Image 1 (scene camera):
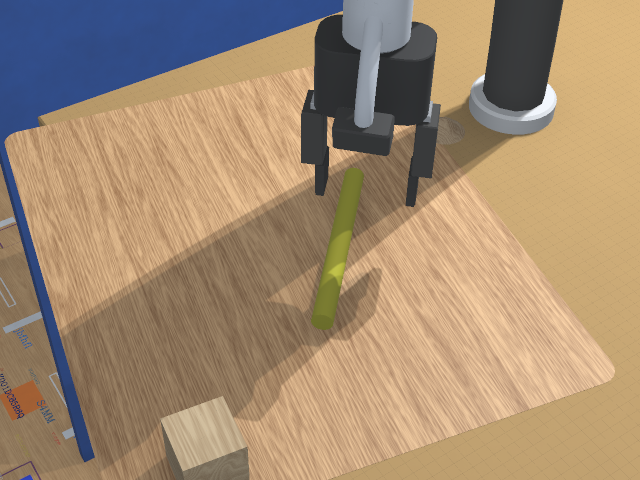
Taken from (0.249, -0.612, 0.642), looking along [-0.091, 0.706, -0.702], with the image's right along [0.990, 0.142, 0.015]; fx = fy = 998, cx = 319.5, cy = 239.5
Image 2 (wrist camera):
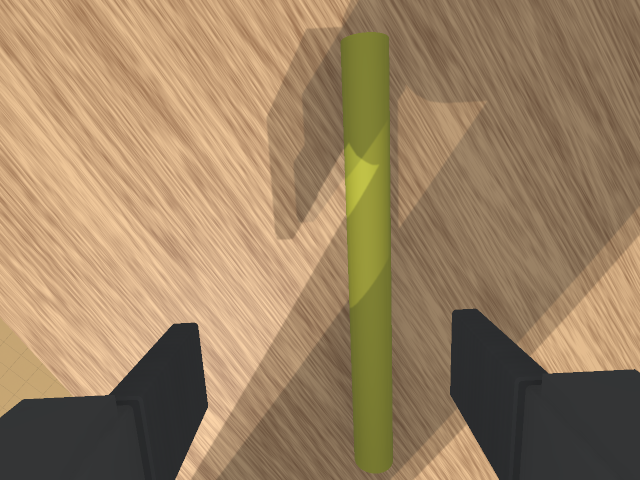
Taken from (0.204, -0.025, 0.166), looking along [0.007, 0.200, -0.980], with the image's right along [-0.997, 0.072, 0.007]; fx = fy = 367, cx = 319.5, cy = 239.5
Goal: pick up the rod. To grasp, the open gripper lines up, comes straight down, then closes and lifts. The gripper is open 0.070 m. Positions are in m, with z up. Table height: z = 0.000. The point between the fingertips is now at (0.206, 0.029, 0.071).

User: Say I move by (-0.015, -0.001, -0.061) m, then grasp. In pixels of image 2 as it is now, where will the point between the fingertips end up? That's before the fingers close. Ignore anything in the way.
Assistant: (357, 283)

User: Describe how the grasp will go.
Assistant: It's held firmly, and lifts cleanly.
